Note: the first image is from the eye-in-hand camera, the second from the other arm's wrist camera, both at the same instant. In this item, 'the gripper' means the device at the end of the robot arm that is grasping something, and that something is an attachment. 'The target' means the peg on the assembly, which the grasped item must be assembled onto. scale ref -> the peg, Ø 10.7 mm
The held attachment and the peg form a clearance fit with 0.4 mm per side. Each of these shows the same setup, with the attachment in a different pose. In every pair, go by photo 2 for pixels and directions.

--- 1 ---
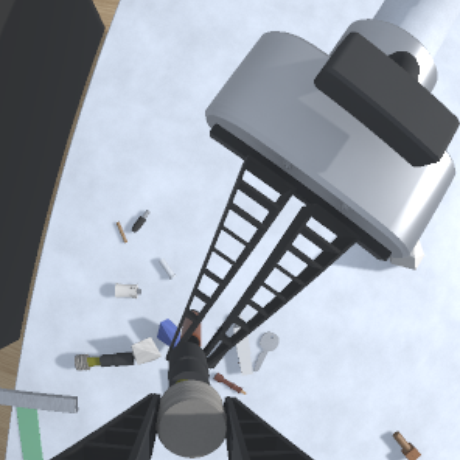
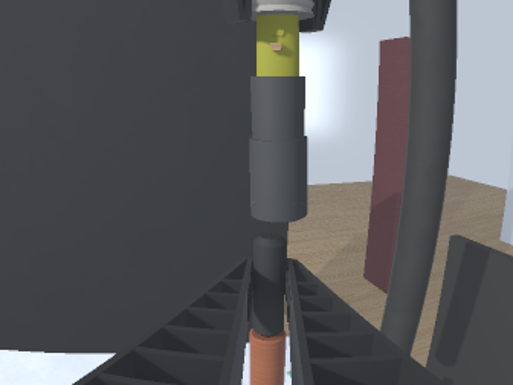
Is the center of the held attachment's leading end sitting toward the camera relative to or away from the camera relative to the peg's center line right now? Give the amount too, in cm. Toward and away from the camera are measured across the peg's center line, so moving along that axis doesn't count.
0.3 cm toward
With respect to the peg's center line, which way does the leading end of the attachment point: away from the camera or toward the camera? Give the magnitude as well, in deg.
2 deg away
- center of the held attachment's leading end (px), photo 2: [279, 214]
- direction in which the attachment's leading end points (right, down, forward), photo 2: [0.01, 1.00, 0.03]

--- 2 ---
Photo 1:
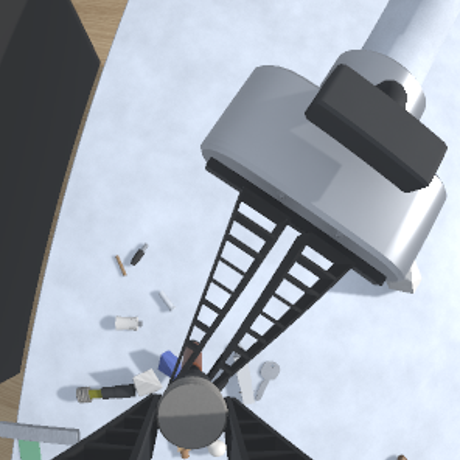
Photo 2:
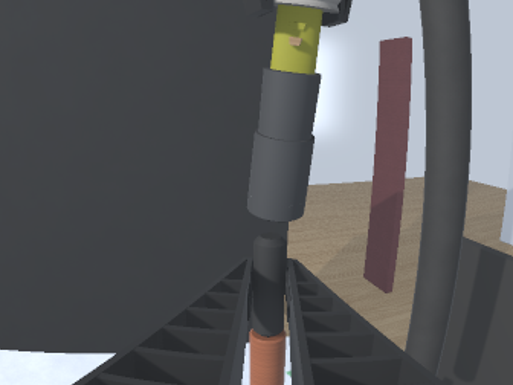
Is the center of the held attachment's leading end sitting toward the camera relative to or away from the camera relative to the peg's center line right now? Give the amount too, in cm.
0.5 cm toward
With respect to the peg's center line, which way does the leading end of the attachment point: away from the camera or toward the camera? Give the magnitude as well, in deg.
8 deg away
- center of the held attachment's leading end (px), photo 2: [275, 209]
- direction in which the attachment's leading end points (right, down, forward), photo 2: [-0.12, 0.98, 0.14]

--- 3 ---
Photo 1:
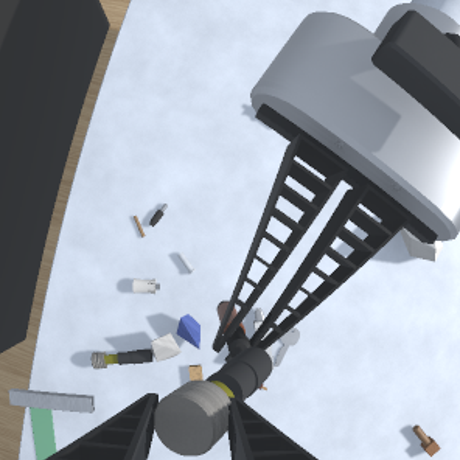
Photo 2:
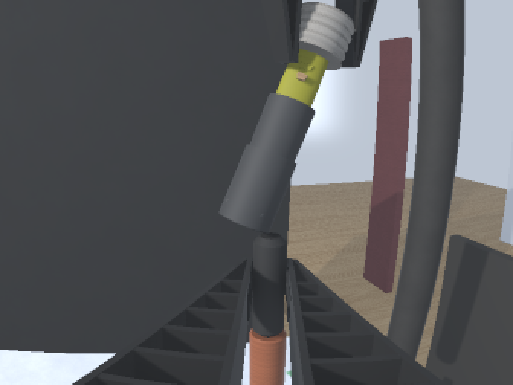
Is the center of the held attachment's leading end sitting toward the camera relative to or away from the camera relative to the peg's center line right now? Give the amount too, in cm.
0.2 cm away
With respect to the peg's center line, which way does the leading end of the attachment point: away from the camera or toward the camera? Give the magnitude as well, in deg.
13 deg toward
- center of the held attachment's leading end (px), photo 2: [243, 223]
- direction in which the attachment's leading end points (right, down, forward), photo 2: [-0.37, 0.90, -0.22]

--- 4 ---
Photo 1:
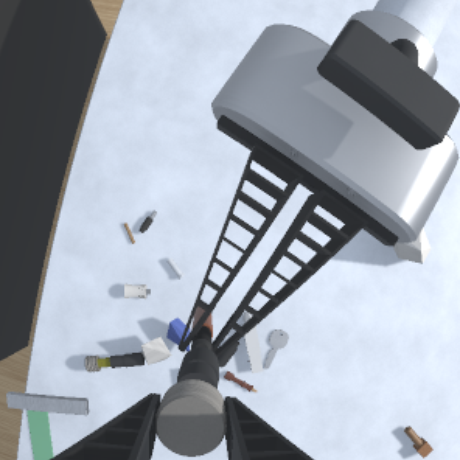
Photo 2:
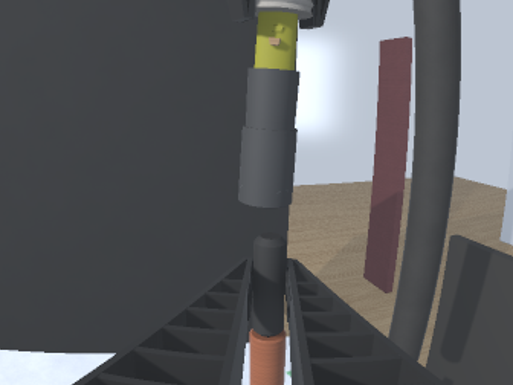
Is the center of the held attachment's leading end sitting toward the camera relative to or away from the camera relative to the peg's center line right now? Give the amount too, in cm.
0.4 cm away
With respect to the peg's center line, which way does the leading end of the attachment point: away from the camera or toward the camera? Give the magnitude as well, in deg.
0 deg
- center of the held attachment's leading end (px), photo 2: [265, 201]
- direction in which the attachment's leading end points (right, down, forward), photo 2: [-0.07, 1.00, 0.01]
